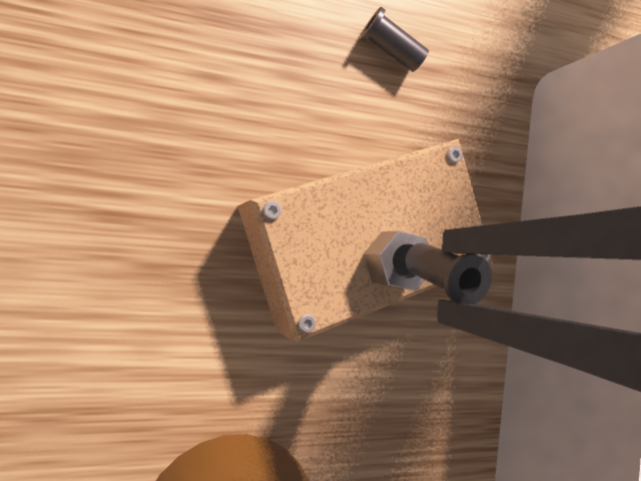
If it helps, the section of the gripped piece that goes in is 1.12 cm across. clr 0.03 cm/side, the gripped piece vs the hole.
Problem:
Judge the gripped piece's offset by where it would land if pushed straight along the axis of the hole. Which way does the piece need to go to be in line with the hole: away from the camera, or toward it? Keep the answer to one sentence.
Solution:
It needs to go toward the camera.

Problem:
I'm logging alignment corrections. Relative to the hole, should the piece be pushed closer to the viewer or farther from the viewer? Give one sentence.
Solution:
It should be pushed closer to the viewer.

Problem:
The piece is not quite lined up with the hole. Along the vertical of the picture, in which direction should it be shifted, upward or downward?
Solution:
Downward

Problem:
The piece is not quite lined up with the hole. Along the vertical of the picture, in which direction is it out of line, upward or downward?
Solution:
Upward

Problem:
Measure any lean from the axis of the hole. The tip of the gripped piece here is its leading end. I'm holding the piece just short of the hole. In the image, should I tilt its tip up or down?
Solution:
Down

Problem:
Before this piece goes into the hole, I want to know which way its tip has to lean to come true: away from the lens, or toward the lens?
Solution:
Away from the lens

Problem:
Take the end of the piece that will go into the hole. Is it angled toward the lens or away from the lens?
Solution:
Toward the lens

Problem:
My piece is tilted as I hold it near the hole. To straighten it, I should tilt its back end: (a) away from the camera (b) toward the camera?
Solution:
b
